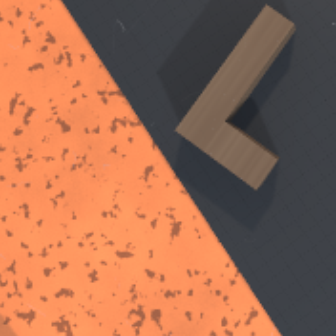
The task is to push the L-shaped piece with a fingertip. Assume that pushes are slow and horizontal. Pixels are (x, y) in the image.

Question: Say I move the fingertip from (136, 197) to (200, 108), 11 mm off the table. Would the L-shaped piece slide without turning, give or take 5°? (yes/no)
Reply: no
